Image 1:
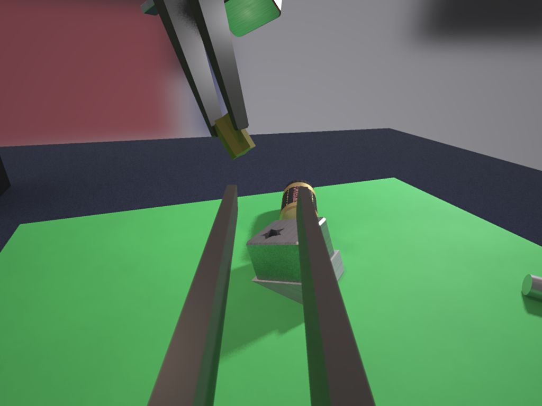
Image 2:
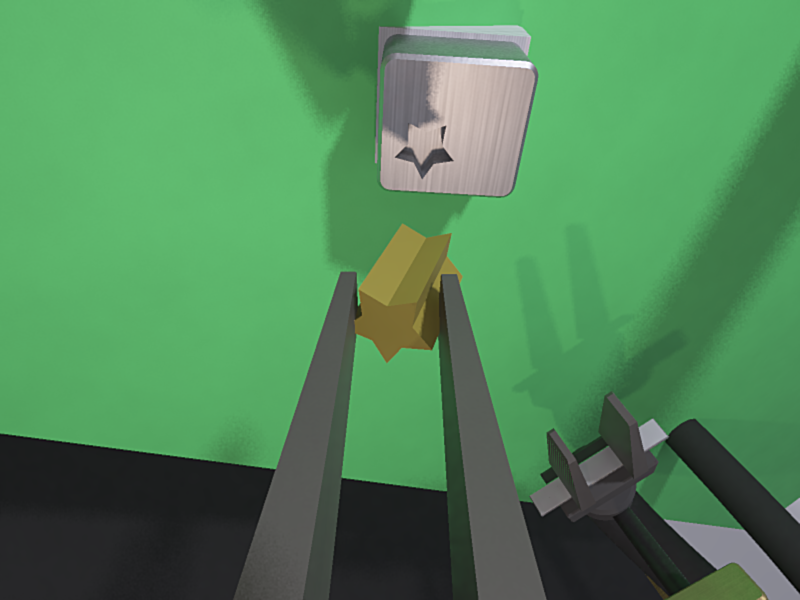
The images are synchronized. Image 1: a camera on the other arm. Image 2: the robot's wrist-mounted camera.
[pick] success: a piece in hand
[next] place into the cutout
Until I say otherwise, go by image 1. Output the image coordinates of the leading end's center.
[243, 152]
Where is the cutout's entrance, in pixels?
[272, 233]
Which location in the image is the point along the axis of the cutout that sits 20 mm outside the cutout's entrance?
[265, 212]
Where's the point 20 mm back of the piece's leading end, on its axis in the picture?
[231, 131]
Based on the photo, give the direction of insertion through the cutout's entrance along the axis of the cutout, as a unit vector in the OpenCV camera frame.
[0.28, 0.93, 0.22]
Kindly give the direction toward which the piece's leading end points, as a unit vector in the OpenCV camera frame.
[0.52, 0.85, 0.04]
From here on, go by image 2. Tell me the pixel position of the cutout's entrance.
[424, 149]
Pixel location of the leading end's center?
[425, 257]
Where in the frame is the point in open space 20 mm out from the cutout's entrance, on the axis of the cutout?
[426, 170]
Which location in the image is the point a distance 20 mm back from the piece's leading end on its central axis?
[403, 297]
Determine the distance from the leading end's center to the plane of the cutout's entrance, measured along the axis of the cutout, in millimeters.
75.8 mm
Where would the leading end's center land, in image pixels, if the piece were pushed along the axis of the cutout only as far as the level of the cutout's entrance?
[420, 155]
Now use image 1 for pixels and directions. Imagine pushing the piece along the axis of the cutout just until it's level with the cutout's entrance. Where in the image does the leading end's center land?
[268, 234]
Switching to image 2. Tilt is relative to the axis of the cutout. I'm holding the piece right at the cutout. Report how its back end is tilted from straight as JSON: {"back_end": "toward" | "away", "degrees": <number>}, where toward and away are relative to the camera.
{"back_end": "toward", "degrees": 2}
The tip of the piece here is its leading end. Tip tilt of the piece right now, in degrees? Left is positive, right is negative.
-18°
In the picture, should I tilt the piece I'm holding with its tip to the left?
Yes
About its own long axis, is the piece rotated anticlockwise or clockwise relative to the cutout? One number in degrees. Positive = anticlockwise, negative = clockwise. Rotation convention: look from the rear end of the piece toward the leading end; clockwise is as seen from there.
2
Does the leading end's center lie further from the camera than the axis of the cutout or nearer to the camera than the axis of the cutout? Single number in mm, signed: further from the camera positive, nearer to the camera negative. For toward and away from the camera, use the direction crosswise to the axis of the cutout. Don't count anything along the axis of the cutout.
2.2
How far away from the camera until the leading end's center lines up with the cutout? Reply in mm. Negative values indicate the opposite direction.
-2.2
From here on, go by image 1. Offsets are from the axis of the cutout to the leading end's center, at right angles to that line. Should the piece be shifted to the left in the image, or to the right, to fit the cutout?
It should be shifted to the right.
